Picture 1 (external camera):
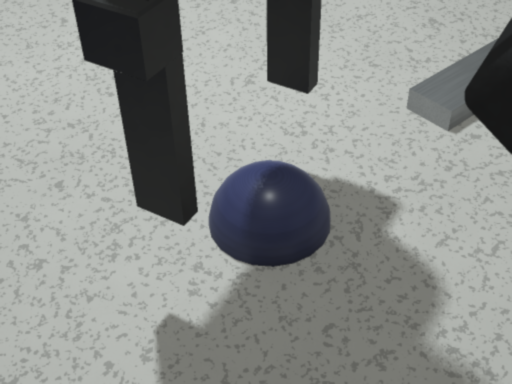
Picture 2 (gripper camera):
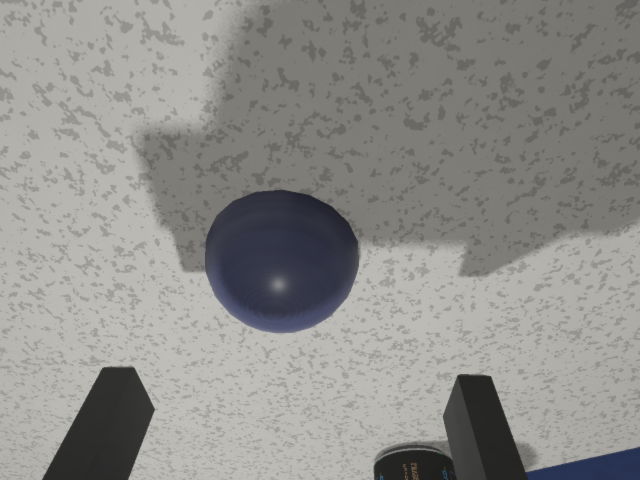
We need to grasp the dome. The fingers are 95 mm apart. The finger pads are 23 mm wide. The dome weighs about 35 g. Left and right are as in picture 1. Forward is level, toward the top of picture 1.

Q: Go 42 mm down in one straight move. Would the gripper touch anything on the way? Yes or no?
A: No
